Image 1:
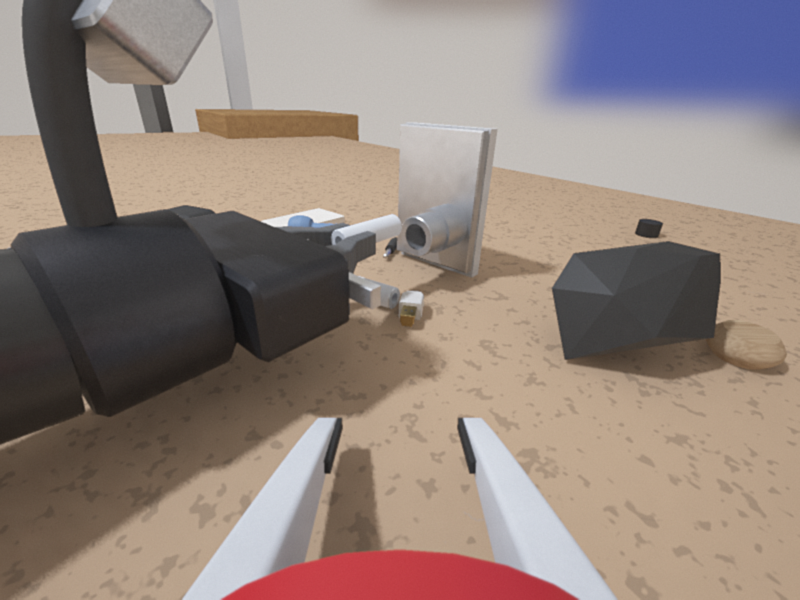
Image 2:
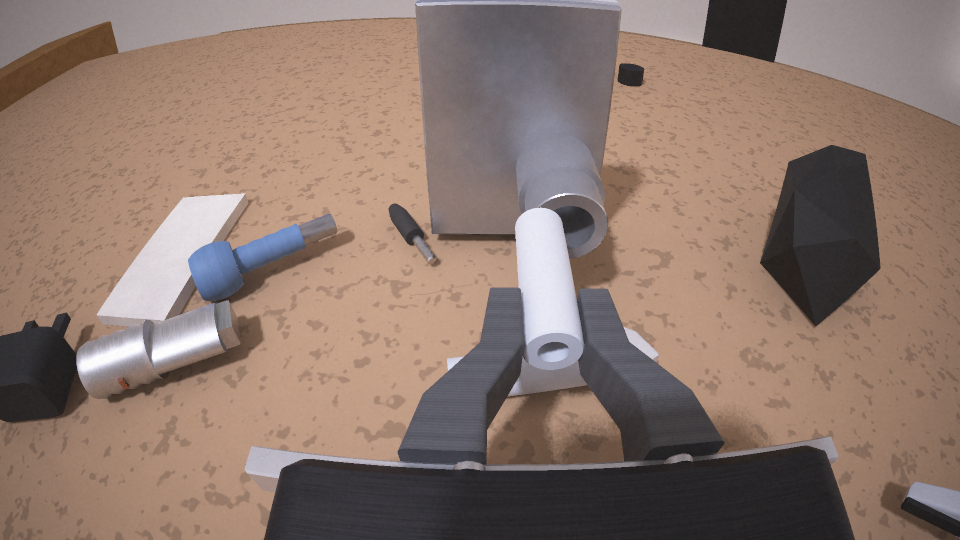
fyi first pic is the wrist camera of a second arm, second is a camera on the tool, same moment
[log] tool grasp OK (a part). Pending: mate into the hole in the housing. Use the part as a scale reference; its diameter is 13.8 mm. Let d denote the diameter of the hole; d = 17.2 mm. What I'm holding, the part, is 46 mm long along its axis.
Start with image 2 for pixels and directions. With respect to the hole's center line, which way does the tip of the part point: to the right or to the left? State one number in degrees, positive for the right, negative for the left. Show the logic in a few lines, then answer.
Tip at (538, 227)
30 mm back along its center line: (548, 301)
If it were straight, that would be at (548, 301)
The difference has a component of 0.0 px to the right
At about 4.15 px/mm, that's 0.0 / 4.15 = 0.0 mm
Its back end leans asin(0.0 / 30) = 0° that way
So: 0

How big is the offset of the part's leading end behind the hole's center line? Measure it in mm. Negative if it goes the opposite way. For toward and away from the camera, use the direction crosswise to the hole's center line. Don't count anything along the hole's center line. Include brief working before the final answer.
Image 2: tip at (538, 227), hole at (568, 228)
Image 1: tip at (393, 225), hole at (415, 237)
Let g be the gap along the axis, d the offset away from image 2's camera, and s the offset to the right in image 2
s ≈ -8.7 mm
In image 2 it looks -2.0 mm out along the axis: 0.61 g + 0.79 d + 0.04 s = -2.0
In image 1 it looks -11.6 mm across the axis (down is positive): 0.96 d + 0.27 s = -11.6
Solving: g = 9.8 mm, d = -9.6 mm
So: -9.6

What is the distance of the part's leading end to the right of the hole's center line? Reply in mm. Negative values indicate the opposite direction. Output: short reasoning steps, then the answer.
Tip at (538, 227), hole at (568, 228)
Gap along the axis ≈ 9.8 mm
Pushed straight in, it lands at (536, 208)
Its miss has a component of 28.0 px to the left
Scale that way ≈ 3.21 px/mm
Offset = 28.0 / 3.21 = 8.7 mm
So: -8.7
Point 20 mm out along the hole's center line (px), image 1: (395, 244)
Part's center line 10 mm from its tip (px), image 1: (382, 228)
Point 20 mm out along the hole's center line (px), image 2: (576, 270)
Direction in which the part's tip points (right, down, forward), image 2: [0.02, -0.66, 0.75]
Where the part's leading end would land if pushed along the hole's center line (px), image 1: (403, 222)

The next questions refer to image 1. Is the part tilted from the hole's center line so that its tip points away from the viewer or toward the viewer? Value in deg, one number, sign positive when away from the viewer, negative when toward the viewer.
0

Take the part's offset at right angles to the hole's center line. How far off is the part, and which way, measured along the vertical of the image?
11.3 mm toward the top

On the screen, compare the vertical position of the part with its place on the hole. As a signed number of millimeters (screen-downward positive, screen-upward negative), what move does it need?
+11.3 mm
